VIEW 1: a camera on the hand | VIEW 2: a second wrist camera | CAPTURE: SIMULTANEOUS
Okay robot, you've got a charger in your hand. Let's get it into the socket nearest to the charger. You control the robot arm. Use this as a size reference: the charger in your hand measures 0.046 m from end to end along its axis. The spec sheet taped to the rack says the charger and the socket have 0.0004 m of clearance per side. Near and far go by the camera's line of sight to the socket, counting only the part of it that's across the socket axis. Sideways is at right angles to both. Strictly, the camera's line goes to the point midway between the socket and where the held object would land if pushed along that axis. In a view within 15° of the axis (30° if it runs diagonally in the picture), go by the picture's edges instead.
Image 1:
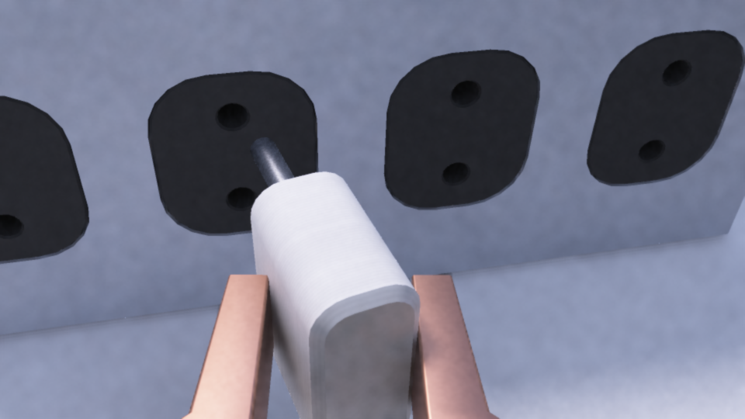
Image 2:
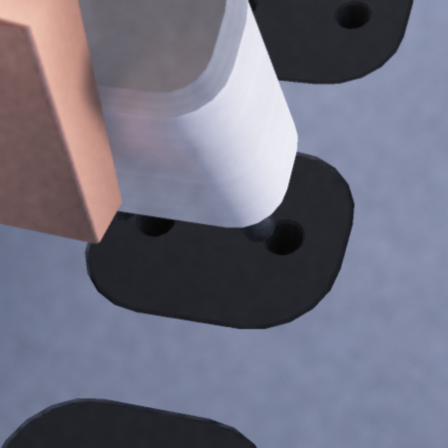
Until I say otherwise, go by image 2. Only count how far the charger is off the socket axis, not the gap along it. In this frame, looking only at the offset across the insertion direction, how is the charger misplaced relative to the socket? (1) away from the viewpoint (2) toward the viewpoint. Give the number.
2

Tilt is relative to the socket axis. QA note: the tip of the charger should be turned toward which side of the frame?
Left

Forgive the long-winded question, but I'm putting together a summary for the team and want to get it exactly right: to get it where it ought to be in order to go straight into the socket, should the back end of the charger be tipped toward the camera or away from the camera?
Away

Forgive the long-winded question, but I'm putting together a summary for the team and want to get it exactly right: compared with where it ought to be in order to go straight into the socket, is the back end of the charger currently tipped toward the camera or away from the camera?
Toward

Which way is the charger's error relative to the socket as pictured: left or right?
Left

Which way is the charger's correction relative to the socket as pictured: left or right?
Right

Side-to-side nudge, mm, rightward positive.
3.0 mm
